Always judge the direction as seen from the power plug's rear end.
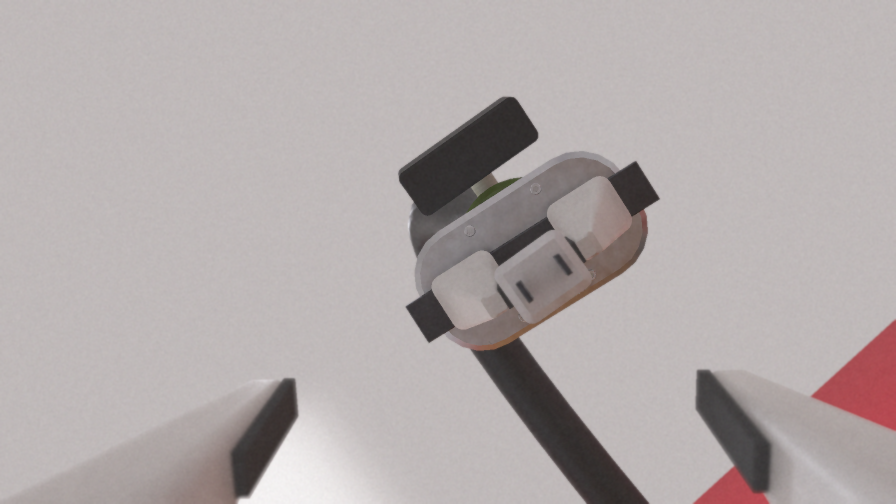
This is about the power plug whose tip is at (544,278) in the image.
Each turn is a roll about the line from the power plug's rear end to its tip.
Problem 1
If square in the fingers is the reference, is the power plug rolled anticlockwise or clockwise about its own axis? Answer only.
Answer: Clockwise

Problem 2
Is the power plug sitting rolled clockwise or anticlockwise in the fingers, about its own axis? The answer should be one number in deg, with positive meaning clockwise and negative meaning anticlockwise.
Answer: 3
